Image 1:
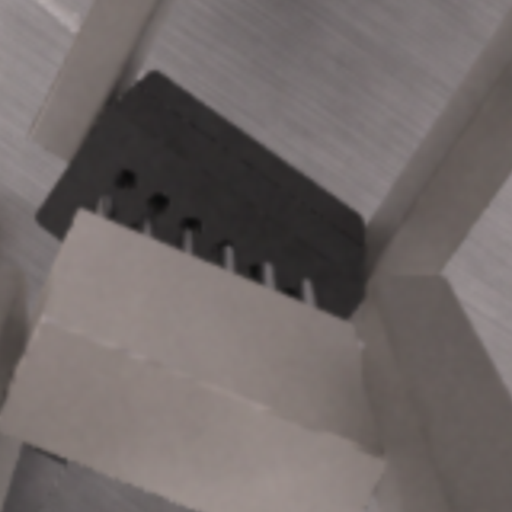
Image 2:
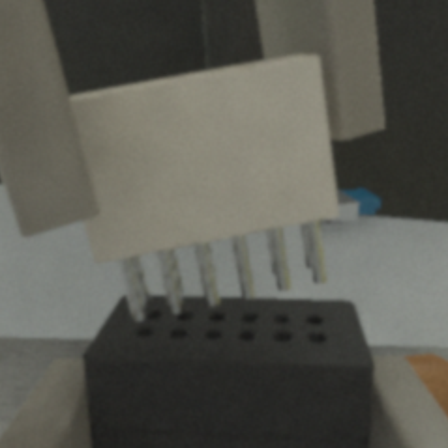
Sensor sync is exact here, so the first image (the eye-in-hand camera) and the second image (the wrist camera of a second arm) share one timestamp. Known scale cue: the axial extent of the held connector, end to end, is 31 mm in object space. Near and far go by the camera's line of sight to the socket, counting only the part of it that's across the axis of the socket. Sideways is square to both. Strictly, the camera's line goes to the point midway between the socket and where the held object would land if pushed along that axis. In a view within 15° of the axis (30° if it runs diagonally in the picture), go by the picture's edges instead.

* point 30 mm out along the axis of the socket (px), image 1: [138, 393]
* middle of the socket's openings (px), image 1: [196, 255]
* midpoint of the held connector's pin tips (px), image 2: [229, 290]
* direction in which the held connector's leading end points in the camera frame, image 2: [0.17, 0.94, 0.28]
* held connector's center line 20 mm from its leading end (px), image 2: [202, 156]
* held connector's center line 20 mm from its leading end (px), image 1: [194, 367]
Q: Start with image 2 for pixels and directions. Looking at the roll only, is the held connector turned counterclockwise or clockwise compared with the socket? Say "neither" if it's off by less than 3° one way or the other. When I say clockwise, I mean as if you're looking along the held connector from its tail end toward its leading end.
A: counterclockwise
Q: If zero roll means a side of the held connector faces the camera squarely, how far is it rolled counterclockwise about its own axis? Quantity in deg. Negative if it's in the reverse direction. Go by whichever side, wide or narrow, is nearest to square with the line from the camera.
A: -1.4
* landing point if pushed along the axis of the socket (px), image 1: [207, 239]
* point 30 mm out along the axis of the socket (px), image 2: [229, 128]
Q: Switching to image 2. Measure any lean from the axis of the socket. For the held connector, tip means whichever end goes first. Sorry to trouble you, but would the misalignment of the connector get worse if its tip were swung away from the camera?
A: Yes
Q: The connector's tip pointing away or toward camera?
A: away
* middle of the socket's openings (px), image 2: [231, 325]
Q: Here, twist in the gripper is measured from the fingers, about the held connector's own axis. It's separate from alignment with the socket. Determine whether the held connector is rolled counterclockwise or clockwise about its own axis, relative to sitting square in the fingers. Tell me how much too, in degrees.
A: 23.4° clockwise
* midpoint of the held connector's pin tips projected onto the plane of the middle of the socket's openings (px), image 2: [230, 333]
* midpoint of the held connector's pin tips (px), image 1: [197, 264]
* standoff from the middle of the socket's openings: 7.1 mm
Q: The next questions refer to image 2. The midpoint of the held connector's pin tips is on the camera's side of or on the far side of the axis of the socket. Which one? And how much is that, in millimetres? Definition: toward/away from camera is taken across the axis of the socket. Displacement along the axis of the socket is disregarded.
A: 2.5 mm to the camera's side
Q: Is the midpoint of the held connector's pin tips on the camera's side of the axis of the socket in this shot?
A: yes
